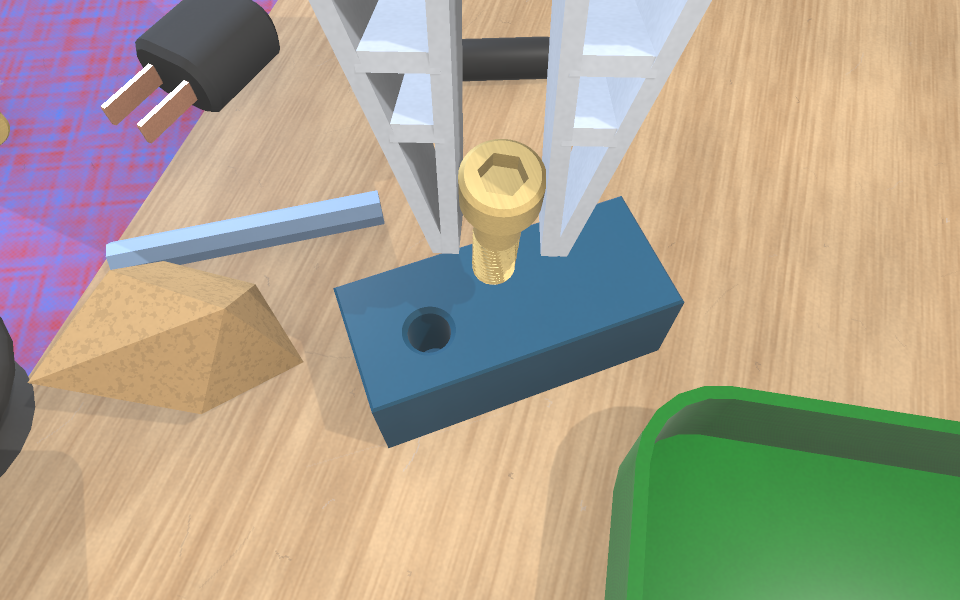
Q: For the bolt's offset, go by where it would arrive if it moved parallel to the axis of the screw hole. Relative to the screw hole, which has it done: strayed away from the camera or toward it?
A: away
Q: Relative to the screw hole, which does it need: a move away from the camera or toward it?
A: toward
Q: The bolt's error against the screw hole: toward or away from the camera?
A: Away
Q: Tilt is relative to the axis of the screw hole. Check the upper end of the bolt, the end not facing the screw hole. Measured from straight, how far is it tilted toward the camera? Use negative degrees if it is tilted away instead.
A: 8.5°
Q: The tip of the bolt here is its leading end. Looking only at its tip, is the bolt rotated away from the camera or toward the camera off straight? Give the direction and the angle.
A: Away from the camera, 8.5°
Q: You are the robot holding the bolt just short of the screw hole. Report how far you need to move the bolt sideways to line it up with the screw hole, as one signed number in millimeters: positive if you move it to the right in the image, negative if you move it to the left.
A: -13 mm
